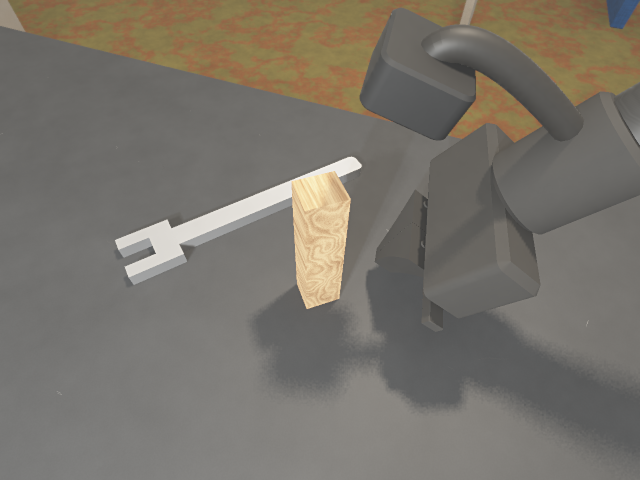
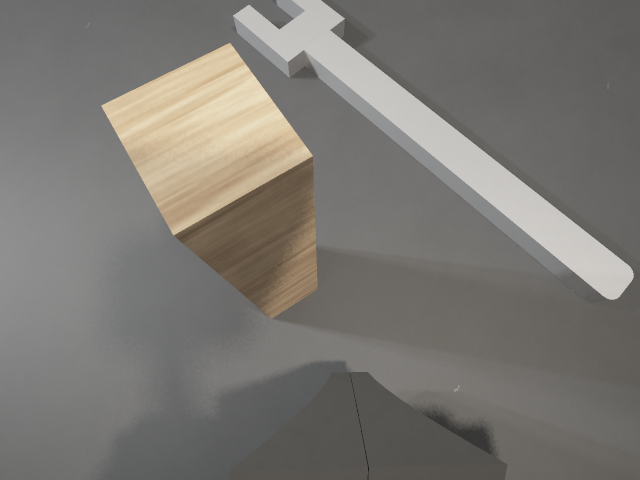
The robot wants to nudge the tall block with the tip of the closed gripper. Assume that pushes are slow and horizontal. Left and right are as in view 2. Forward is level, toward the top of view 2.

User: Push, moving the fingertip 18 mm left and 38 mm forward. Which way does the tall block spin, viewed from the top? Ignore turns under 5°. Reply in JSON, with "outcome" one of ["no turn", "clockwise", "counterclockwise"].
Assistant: {"outcome": "counterclockwise"}

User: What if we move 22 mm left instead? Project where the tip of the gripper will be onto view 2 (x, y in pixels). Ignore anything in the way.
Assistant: [285, 390]

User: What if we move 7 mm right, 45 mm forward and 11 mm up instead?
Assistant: [368, 257]
